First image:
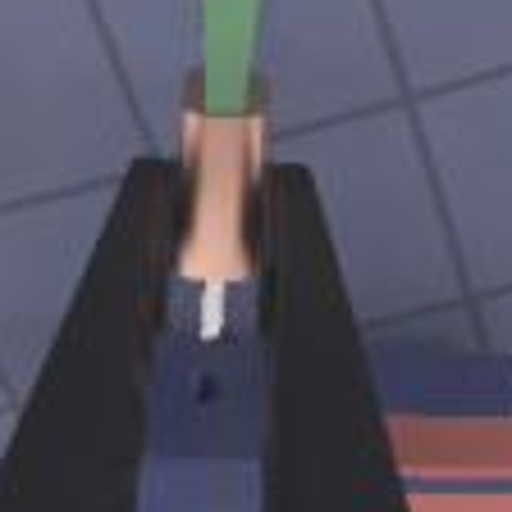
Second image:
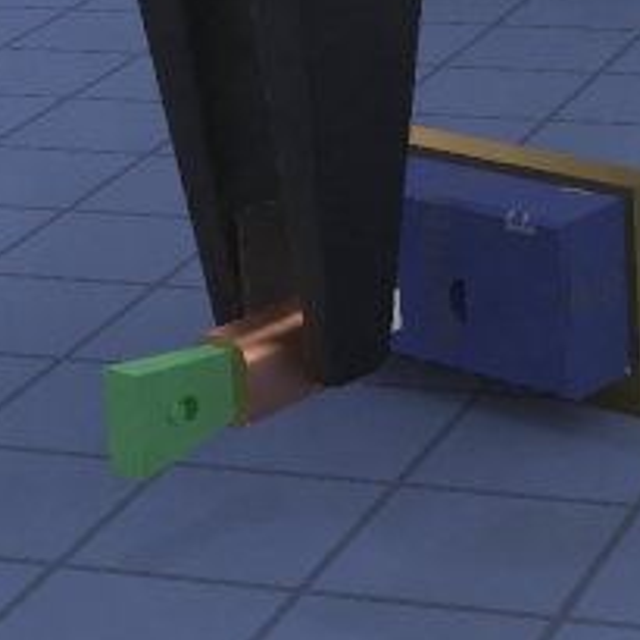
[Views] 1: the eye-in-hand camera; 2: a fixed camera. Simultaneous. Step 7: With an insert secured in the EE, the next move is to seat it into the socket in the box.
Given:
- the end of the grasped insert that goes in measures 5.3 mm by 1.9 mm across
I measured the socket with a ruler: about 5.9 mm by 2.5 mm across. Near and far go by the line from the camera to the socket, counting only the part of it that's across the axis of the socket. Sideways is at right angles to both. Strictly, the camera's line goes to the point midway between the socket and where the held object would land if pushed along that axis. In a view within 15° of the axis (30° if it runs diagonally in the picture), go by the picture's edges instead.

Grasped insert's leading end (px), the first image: [211, 325]
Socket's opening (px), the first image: [205, 388]
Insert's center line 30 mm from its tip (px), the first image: [225, 84]
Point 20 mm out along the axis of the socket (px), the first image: [214, 246]
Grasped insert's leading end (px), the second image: [394, 306]
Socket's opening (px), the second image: [458, 300]
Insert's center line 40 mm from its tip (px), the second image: [152, 411]
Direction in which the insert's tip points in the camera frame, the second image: [0.65, -0.19, 0.73]
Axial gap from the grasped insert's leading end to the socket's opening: 11 mm
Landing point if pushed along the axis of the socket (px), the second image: [455, 279]
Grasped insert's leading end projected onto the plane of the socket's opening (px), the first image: [206, 403]

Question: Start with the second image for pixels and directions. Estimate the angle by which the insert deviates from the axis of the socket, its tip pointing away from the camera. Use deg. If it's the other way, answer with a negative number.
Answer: 0

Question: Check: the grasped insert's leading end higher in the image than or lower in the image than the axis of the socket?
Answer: Higher
